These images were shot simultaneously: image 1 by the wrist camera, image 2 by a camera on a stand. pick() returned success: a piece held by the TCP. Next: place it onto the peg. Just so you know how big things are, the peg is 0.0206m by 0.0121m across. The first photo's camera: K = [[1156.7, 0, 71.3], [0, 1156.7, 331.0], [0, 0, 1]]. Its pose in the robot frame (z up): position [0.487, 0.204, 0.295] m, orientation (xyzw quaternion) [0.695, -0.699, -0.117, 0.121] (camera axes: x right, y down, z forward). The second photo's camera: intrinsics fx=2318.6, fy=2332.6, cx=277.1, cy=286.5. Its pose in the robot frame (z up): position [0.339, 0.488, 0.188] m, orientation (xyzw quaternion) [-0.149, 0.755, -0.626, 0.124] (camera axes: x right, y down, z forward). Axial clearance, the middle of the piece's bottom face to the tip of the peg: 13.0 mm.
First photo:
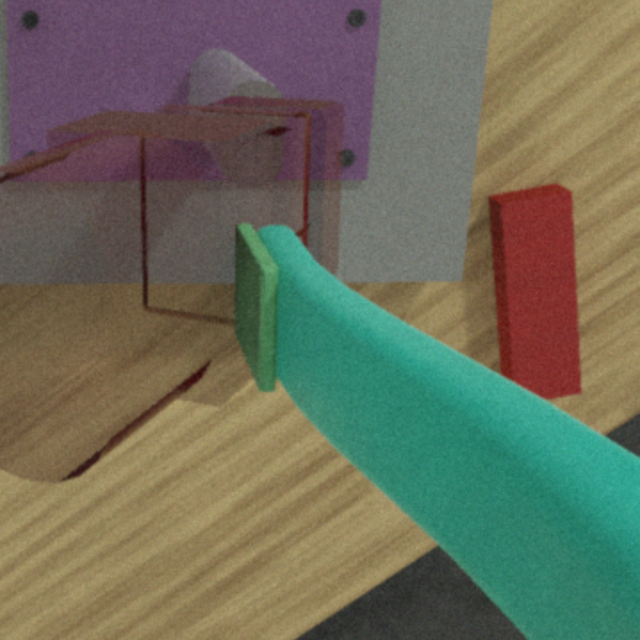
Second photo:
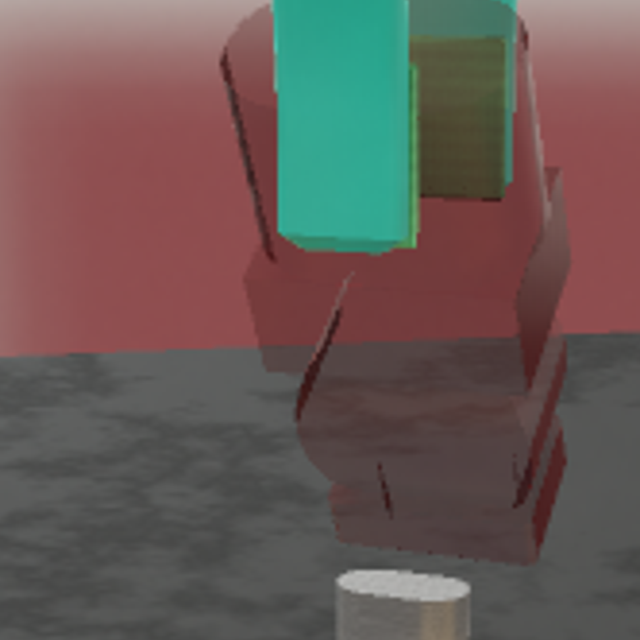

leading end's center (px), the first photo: x=281, y=184
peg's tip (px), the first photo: x=252, y=135
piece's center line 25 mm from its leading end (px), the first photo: x=222, y=218
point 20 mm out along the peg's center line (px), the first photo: x=270, y=155
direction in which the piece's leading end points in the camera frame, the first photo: [0.52, -0.32, 0.79]
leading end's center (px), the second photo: x=452, y=500
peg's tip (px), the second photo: x=403, y=584
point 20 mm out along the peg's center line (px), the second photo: x=404, y=456
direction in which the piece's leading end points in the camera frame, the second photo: [0.17, 0.74, 0.65]
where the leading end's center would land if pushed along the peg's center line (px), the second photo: x=451, y=583
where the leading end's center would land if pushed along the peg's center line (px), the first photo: x=269, y=170

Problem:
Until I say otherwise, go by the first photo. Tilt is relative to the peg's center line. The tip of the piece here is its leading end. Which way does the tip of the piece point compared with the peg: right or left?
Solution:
Right

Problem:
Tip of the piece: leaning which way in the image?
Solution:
Right

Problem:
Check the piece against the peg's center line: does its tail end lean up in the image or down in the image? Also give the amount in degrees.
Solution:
2° down

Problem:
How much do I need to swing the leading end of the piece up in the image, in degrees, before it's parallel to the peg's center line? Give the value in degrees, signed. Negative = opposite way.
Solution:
-2

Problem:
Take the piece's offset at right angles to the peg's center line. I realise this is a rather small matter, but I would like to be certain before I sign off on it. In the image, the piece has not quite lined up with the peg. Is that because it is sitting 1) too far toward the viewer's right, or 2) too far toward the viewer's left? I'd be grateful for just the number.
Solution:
1

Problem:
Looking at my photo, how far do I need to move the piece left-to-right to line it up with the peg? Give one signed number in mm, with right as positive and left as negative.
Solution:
-3.5 mm

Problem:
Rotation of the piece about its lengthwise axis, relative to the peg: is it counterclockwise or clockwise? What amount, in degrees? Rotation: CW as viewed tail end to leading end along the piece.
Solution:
2° counterclockwise

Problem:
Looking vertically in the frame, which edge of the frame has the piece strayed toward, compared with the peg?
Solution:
The bottom edge

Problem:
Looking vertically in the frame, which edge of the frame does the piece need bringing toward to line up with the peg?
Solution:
The top edge

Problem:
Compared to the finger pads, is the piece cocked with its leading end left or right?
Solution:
right

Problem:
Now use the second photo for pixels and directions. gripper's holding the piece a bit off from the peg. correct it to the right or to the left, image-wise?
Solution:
to the left

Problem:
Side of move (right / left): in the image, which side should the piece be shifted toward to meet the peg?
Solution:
Left
